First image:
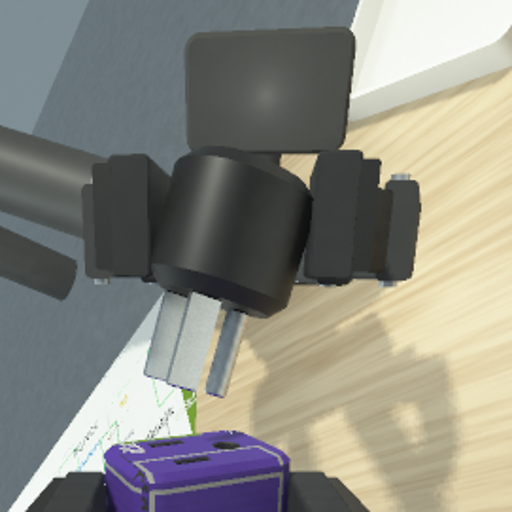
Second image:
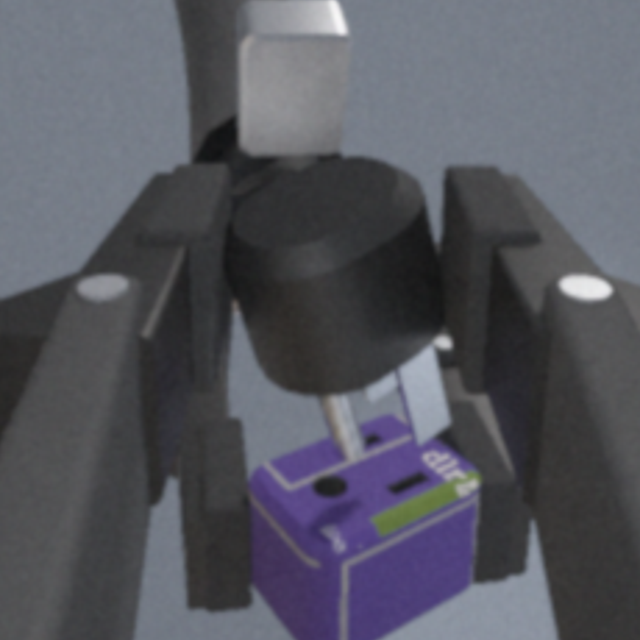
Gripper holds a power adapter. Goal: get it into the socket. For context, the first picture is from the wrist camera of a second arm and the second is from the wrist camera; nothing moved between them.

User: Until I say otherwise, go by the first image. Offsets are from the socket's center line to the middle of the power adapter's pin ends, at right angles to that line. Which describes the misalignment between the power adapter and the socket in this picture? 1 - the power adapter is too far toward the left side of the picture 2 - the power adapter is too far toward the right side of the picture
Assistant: 1
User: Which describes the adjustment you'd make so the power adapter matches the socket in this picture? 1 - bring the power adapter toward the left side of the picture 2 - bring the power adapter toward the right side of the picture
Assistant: 2
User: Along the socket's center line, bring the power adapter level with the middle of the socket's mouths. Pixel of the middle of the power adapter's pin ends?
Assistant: (189, 442)
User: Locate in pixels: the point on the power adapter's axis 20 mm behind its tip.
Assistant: (217, 292)
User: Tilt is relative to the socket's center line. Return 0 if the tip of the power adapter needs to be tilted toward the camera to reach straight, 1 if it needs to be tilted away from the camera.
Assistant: 1
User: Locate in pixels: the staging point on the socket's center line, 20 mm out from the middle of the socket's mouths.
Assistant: (202, 349)
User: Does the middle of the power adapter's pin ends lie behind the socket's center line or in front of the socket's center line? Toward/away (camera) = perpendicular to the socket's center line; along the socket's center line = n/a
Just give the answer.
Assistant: Behind
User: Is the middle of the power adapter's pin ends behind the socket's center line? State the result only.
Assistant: Yes
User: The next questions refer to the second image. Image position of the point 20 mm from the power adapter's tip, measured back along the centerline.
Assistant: (353, 331)
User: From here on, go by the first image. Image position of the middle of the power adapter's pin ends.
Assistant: (190, 389)
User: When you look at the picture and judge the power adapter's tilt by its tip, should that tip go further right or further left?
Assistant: The tip should go further right.
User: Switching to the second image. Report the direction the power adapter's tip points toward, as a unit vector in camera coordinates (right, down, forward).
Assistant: [0.23, 0.86, 0.46]
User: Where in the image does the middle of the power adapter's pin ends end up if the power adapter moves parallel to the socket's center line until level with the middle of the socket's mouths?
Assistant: (379, 491)
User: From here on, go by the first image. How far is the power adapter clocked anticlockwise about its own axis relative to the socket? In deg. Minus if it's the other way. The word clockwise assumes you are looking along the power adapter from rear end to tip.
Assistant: -2
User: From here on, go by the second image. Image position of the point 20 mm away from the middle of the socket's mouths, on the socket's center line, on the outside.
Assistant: (361, 366)
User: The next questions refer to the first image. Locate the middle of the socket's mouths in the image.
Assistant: (201, 448)
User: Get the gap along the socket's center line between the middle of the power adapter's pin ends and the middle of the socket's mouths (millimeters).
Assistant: 11
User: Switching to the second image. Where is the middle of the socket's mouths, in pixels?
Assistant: (359, 473)
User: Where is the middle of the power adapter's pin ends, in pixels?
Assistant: (381, 430)
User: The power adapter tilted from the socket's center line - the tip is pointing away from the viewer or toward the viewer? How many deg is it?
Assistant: 11° away
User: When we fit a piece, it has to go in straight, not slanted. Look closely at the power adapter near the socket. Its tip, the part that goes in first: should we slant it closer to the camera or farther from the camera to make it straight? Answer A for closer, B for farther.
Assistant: A
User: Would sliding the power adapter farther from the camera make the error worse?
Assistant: No
